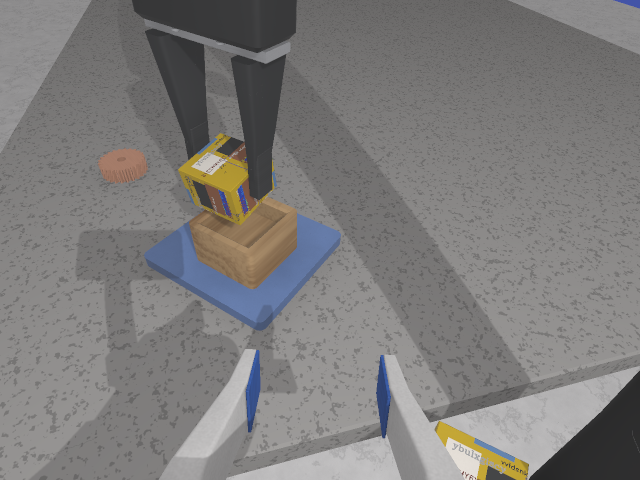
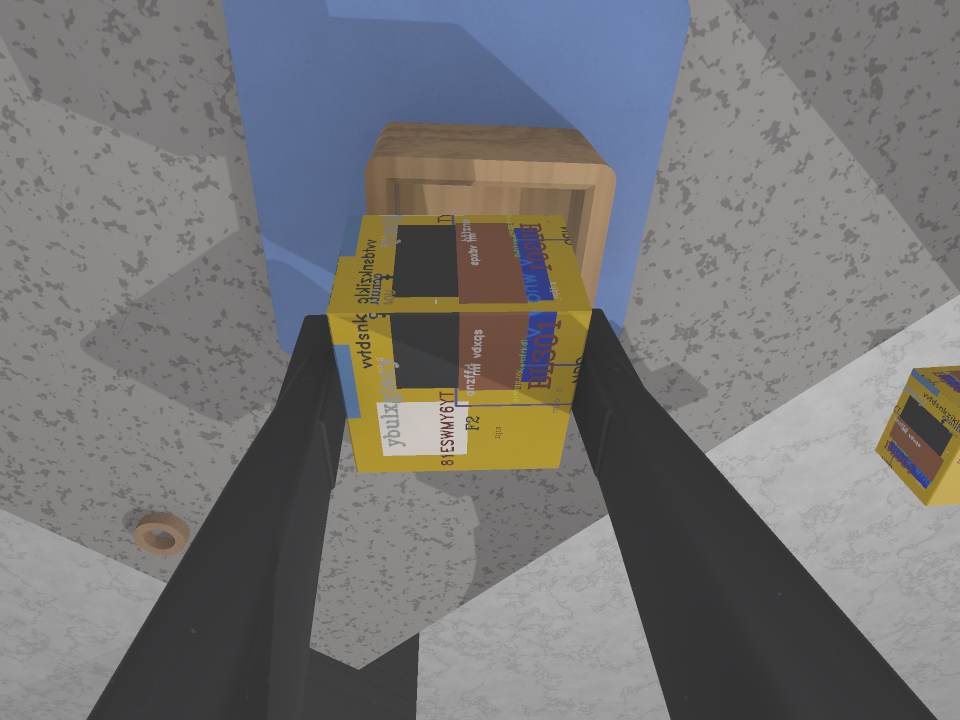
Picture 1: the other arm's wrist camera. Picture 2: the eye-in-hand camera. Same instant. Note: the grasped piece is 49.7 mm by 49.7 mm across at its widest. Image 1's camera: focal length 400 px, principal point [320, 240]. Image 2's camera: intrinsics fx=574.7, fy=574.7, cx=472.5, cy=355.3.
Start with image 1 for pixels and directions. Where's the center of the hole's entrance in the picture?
[244, 216]
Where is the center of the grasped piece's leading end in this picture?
[235, 194]
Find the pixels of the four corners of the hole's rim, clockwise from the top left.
[199, 221], [240, 191], [287, 211], [248, 246]
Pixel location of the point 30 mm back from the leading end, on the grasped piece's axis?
[226, 166]
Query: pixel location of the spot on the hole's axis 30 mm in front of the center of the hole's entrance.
[240, 187]
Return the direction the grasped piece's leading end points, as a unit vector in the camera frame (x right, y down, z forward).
[0.04, 0.62, 0.78]
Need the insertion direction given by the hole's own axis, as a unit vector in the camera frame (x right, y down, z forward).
[-0.04, 0.73, 0.68]
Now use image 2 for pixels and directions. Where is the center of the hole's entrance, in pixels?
[485, 277]
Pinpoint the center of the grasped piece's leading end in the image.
[455, 299]
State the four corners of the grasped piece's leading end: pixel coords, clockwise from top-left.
[348, 214], [561, 214], [539, 365], [369, 368]
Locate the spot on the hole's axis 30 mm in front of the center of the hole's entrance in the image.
[492, 330]
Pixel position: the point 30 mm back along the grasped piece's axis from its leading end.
[458, 380]
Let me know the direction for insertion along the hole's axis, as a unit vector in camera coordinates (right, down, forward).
[-0.04, -0.55, 0.83]
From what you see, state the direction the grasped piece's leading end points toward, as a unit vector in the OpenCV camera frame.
[-0.05, -0.68, 0.73]
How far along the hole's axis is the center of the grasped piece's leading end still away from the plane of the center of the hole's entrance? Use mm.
17.7 mm
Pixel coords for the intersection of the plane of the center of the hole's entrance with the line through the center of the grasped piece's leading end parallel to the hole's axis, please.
[454, 270]
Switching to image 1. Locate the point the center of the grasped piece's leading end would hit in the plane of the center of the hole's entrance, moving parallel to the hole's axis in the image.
[237, 211]
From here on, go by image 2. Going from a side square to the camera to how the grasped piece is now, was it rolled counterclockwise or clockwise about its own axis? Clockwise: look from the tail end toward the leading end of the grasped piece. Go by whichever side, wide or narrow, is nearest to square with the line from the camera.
Clockwise
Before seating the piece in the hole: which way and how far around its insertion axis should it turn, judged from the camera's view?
clockwise 1.5°
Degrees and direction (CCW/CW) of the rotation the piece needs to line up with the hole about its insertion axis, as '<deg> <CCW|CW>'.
1.5 CW
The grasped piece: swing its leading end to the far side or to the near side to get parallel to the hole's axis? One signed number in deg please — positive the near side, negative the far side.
-9.6
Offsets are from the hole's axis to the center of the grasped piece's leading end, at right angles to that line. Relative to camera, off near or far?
Near
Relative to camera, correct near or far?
Far
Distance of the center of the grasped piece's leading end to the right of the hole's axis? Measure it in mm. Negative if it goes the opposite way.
-8.8
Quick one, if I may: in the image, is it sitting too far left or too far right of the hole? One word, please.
left
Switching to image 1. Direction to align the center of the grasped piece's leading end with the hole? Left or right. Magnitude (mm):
Right, 5.1 mm
